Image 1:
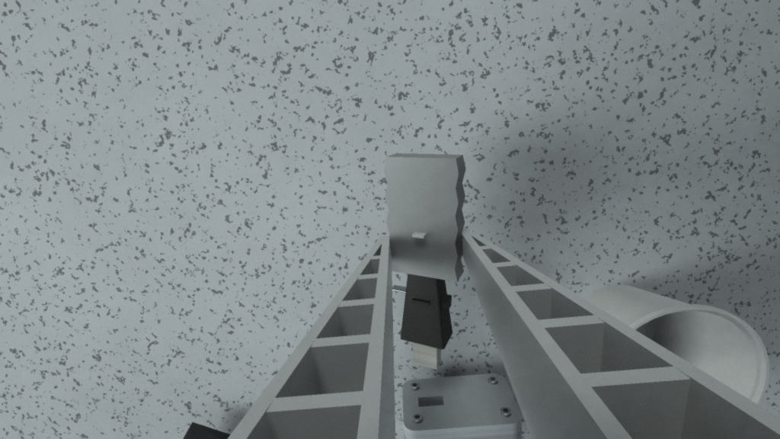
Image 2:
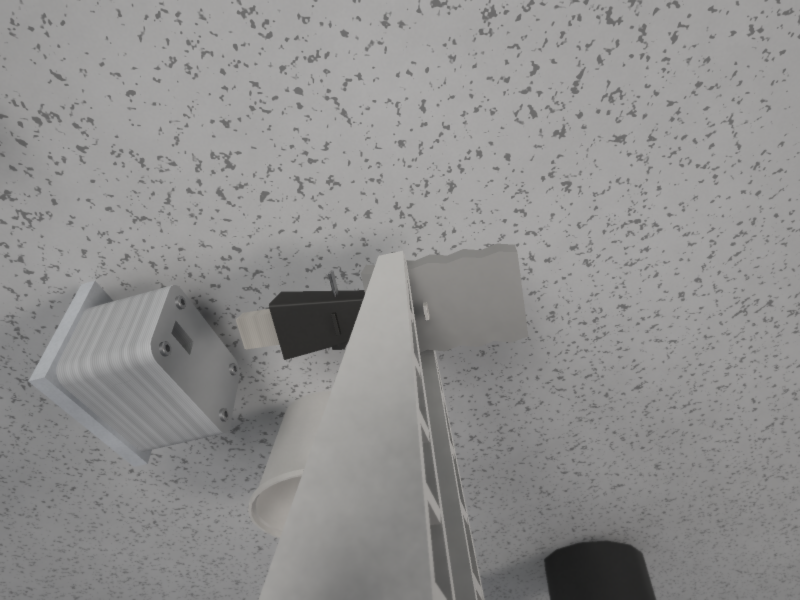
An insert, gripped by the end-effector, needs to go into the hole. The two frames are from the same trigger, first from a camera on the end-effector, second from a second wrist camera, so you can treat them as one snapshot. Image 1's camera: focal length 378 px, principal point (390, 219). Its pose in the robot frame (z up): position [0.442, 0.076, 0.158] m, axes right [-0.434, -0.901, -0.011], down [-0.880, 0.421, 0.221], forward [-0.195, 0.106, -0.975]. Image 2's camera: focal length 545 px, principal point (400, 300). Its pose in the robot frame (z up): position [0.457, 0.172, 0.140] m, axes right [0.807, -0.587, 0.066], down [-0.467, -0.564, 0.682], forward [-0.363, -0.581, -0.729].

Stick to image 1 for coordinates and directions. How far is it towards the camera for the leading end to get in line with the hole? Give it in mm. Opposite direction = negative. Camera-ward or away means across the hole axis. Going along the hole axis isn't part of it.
-4
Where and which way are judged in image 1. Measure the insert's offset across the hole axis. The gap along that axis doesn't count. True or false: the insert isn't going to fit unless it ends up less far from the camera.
False
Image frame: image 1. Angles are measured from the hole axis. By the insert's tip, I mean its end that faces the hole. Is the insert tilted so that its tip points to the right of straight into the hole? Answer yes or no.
no
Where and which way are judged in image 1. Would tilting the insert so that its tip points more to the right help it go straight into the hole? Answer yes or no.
yes
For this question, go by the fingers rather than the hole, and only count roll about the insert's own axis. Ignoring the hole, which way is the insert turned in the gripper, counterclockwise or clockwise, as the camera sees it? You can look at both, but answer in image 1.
It's turned clockwise in the gripper.
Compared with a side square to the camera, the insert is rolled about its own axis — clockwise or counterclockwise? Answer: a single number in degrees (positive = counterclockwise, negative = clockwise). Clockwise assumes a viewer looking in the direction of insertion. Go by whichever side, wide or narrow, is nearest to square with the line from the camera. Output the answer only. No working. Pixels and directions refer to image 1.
-21
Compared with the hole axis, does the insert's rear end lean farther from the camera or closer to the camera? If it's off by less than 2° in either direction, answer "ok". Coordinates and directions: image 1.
closer
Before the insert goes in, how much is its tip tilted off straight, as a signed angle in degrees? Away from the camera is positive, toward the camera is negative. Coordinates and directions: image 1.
+5°
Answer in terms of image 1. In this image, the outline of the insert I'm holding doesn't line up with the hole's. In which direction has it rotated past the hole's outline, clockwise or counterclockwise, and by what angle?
Clockwise, 25°.
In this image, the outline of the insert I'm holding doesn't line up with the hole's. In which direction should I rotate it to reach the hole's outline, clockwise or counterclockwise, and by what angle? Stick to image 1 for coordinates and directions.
Counterclockwise, 25°.
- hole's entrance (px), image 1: (430, 401)
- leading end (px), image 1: (427, 362)
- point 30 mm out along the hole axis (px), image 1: (425, 335)
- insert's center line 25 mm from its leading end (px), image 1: (426, 305)
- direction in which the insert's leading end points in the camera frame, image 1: [0.04, 0.95, 0.30]
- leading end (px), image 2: (243, 331)
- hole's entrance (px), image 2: (182, 337)
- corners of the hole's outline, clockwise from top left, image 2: (175, 320), (193, 342), (189, 355), (171, 333)
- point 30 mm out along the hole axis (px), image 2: (274, 314)
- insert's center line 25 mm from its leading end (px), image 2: (325, 319)
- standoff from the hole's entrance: 21 mm
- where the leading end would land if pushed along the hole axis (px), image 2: (178, 347)
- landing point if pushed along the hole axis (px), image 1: (430, 408)
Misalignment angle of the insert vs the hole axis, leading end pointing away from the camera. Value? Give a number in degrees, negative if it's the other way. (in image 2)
2
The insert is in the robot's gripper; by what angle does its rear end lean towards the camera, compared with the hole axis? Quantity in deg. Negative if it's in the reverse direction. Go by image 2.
2
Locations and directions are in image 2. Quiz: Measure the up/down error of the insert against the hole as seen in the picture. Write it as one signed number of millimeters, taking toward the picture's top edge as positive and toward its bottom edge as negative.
-3 mm
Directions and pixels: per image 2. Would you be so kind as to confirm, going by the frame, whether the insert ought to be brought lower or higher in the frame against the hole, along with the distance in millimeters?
Higher, 3 mm
